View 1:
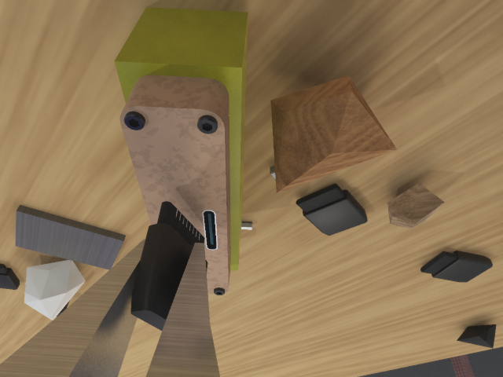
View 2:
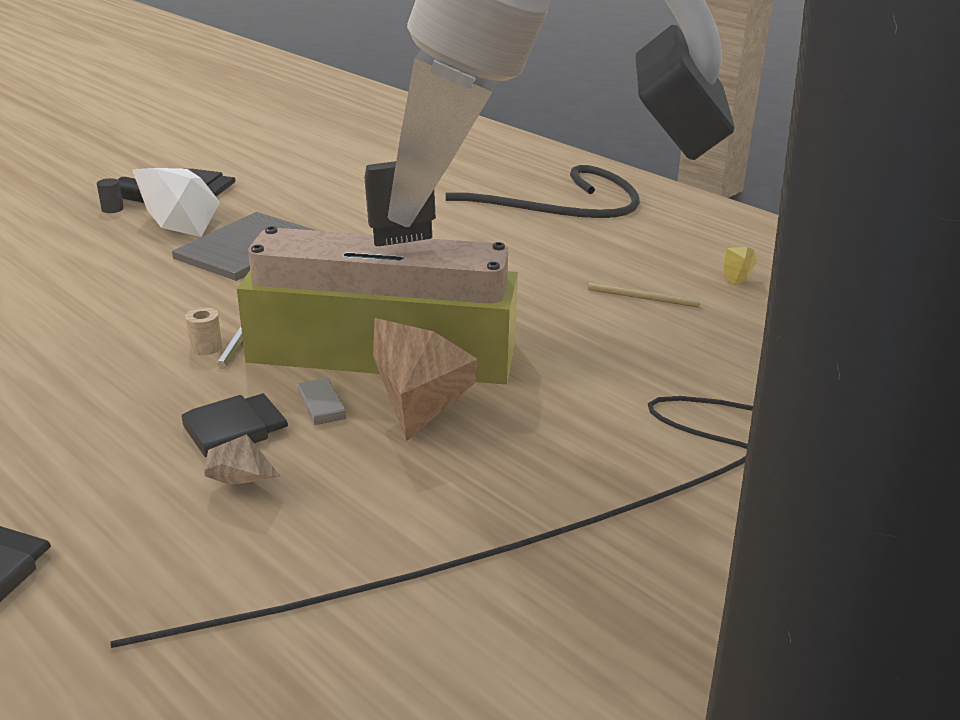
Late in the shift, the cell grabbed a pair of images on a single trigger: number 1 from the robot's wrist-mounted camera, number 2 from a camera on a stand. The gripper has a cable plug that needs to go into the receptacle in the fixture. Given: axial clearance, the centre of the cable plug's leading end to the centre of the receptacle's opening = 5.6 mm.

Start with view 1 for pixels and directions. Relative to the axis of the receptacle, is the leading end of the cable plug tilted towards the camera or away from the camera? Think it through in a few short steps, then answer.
If it were straight, the cable plug would be seen about 56° from end-on
It's seen about 58° from end-on
Its back end leans 58 - 56 = 2° away from the camera, so its leading end points towards the camera
So: Towards

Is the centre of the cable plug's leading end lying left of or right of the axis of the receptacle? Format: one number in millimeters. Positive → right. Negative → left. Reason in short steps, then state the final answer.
Leading end at (184, 221), receptacle at (210, 231)
Gap along the axis ≈ 5.6 mm
Pushed straight in, it lands at (186, 211)
Its miss has a component of 26.7 px left
Scale that way ≈ 2.23 px/mm
Offset = 26.7 / 2.23 = 12.0 mm
So: -12.0

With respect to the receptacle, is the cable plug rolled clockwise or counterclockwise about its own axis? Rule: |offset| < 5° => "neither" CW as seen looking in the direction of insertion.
Counterclockwise

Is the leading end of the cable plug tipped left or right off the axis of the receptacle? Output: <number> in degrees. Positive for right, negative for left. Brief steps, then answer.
Leading end at (184, 221)
30 mm back along its center line: (172, 289)
If it were straight, that would be at (171, 288)
The difference has a component of 1.7 px right
At about 2.74 px/mm, that's 1.7 / 2.74 = 0.6 mm
Its back end leans asin(0.6 / 30) = 1° that way, so its leading end points left
So: -1

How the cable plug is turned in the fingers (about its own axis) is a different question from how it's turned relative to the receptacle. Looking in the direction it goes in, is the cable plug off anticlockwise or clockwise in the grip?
anticlockwise

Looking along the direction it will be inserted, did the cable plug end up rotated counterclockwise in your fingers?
Yes

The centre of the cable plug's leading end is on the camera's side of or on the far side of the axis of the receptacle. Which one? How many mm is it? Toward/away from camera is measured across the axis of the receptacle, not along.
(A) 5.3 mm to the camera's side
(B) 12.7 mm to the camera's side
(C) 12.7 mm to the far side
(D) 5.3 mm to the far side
B

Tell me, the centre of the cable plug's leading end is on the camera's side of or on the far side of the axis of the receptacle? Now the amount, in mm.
Camera's side, 12.7 mm
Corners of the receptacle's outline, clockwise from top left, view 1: (203, 210), (214, 211), (216, 249), (207, 248)
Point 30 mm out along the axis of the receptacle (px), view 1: (202, 292)
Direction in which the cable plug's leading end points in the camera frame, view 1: [0.03, -0.76, 0.64]
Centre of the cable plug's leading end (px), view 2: (403, 241)
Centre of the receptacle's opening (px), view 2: (373, 256)
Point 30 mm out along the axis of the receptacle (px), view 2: (371, 203)
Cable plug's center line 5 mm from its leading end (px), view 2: (403, 232)
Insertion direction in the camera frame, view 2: [-0.02, 0.86, 0.52]
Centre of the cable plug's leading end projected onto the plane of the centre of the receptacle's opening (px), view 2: (403, 250)

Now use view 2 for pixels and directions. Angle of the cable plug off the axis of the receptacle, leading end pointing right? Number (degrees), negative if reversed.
2

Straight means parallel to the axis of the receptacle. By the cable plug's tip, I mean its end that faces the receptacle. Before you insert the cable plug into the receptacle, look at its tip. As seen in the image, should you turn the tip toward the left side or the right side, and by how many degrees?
The left side, 2 degrees

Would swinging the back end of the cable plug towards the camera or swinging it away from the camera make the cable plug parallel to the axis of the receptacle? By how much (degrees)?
0°
